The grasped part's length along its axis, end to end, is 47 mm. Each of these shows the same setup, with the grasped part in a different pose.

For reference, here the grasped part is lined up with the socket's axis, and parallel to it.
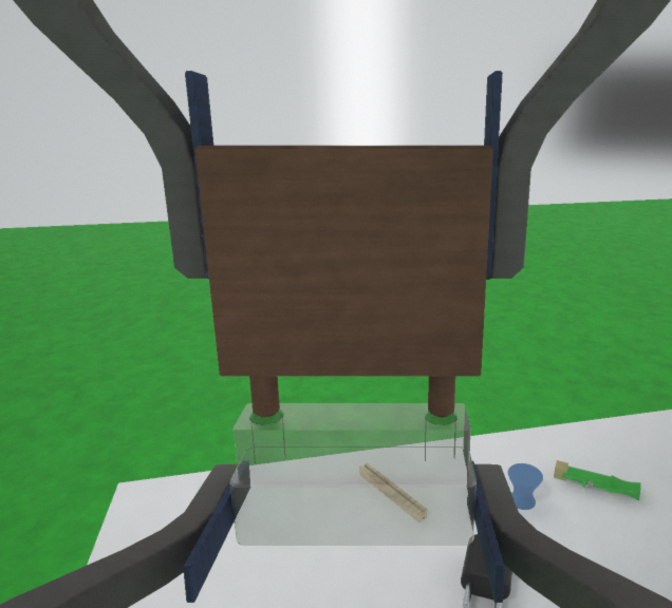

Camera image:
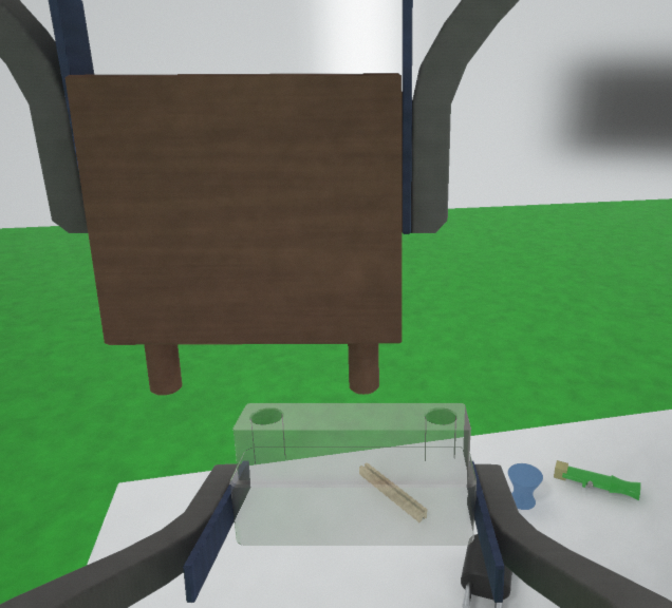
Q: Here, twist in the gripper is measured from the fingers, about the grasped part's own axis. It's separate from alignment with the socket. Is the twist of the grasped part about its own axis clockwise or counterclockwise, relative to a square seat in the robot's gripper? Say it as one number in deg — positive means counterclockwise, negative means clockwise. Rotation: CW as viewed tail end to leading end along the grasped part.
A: 0
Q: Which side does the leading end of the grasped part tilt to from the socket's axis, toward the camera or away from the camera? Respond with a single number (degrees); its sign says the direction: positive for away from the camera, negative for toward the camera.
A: -3
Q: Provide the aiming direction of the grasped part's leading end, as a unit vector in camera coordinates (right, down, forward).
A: [0.01, 0.97, 0.25]
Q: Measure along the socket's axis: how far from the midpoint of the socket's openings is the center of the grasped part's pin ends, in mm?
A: 9.9 mm

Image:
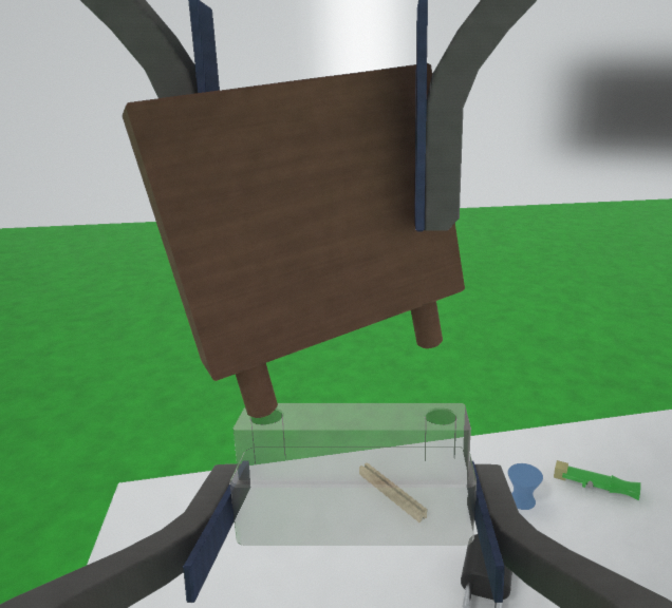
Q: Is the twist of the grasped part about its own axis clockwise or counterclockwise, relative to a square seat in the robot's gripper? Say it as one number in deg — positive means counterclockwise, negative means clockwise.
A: 30
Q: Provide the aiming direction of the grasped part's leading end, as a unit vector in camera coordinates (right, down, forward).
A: [0.18, 0.94, 0.30]
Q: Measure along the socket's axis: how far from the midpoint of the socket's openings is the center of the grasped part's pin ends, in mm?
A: 10.0 mm

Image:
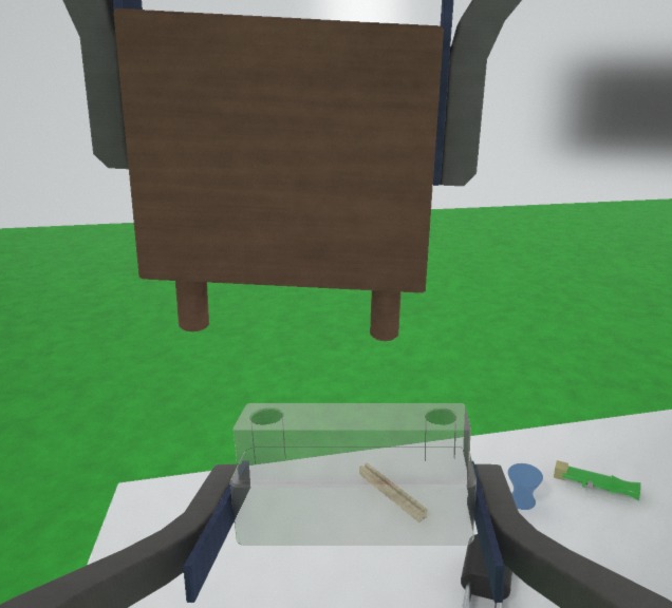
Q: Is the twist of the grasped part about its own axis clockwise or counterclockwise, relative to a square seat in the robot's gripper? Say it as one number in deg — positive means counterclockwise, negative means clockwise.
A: 0
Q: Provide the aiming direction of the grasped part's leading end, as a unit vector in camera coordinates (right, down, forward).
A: [-0.05, 0.95, 0.29]
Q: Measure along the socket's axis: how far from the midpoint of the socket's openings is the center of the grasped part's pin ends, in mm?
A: 17.6 mm

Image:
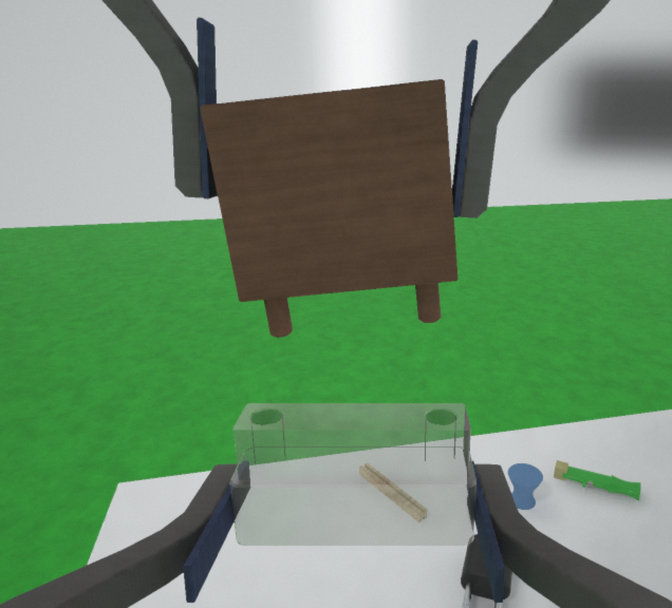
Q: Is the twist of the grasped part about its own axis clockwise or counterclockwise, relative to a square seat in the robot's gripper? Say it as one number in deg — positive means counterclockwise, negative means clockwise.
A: 0
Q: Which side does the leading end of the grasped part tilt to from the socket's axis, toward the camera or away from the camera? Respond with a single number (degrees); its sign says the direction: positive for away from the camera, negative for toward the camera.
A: 0
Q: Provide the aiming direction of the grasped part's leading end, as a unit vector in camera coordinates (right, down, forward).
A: [0.10, 0.95, 0.31]
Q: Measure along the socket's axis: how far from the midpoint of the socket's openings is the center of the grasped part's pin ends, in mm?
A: 10.1 mm

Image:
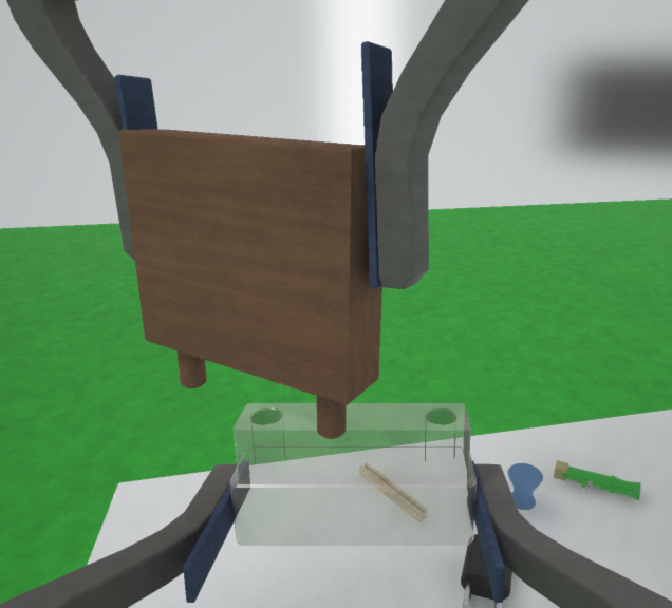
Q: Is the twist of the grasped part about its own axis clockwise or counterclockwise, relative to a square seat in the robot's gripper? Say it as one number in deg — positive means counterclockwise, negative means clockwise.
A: 0
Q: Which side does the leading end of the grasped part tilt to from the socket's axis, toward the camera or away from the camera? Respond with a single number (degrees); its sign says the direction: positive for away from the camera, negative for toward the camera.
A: 3
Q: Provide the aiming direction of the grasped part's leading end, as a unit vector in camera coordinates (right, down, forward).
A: [-0.04, 0.94, 0.34]
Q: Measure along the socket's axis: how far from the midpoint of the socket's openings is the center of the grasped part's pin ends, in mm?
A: 2.1 mm

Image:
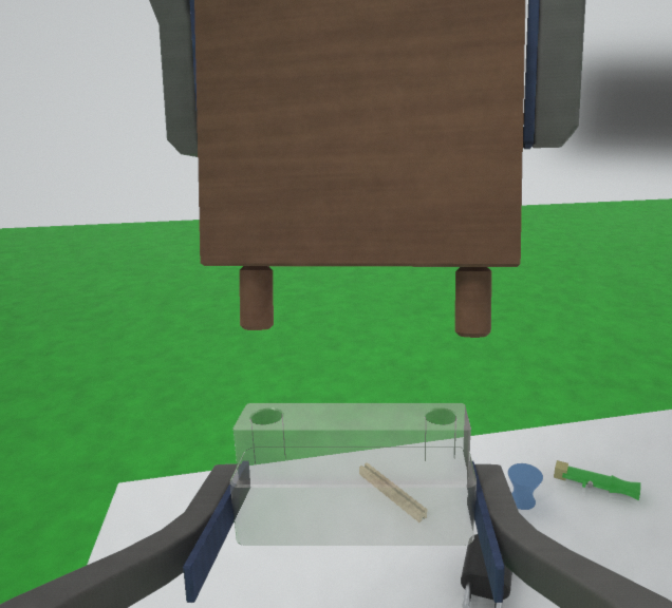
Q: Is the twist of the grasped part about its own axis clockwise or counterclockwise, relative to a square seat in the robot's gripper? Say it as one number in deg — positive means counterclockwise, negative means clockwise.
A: 0
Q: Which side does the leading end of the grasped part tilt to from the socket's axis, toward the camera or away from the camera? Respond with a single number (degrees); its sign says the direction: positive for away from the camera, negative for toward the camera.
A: -13
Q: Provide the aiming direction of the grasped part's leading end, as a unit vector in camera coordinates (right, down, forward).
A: [0.00, 1.00, 0.07]
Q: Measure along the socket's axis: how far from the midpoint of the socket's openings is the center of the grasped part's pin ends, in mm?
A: 22.5 mm

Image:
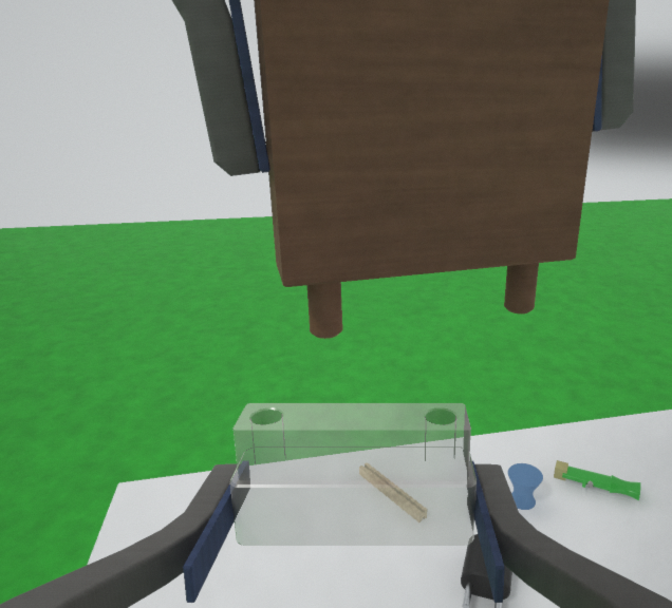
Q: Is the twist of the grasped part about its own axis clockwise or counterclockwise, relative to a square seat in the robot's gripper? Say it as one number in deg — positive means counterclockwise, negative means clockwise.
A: 3
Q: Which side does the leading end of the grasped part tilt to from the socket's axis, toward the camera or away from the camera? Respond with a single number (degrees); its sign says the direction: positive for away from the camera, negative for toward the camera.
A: 4
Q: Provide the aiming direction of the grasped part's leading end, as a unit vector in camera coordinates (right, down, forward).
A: [0.00, 0.93, 0.36]
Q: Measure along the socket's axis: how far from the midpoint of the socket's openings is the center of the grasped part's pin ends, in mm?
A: 21.6 mm
